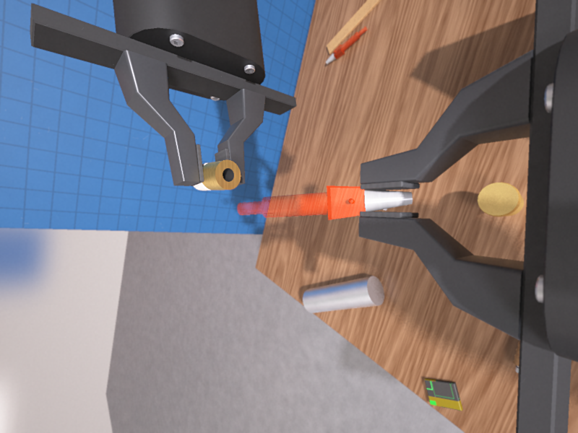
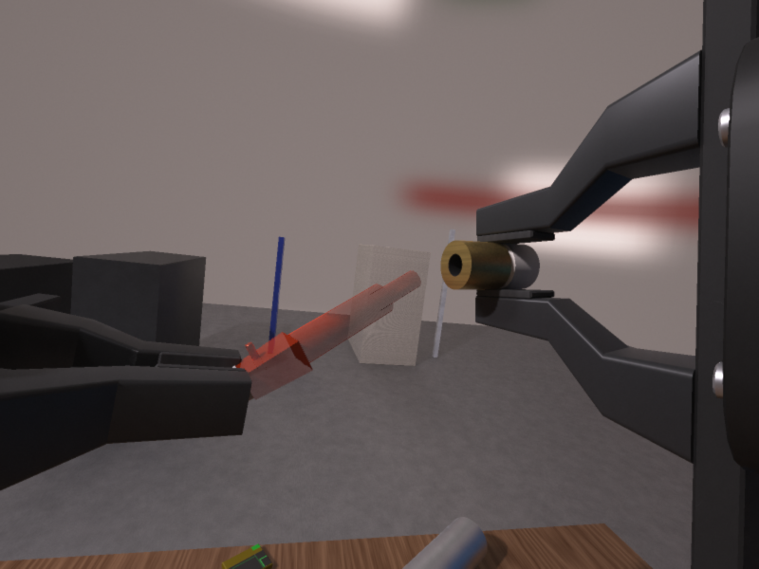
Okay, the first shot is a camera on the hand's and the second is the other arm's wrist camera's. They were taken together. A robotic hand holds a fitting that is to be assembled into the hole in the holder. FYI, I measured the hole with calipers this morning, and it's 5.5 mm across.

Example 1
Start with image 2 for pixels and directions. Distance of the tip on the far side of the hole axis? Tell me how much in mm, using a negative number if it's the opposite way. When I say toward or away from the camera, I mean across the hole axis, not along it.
14
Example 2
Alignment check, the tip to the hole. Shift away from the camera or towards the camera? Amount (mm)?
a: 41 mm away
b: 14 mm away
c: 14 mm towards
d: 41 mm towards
c
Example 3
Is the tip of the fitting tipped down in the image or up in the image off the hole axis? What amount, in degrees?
up, 26°
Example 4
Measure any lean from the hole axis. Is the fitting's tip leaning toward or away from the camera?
It's leaning away from the camera.
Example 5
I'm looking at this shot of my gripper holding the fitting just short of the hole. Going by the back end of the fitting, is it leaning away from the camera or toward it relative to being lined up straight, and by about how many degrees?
Toward the camera, 5°
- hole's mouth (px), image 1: [228, 174]
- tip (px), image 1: [240, 208]
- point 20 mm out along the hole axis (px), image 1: [258, 172]
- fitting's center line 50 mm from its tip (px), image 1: [361, 201]
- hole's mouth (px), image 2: [455, 265]
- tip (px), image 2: [415, 278]
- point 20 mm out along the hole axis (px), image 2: [383, 263]
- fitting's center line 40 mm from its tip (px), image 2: [290, 354]
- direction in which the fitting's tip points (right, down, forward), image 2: [0.77, -0.45, 0.44]
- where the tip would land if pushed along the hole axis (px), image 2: [423, 278]
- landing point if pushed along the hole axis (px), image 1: [236, 208]
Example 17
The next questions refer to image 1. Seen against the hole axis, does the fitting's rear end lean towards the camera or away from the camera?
away
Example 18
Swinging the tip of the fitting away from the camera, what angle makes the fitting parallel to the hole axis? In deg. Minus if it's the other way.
27
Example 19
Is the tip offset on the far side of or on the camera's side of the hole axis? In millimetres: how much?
far side, 3 mm
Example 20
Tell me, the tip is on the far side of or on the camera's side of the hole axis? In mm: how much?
far side, 3 mm
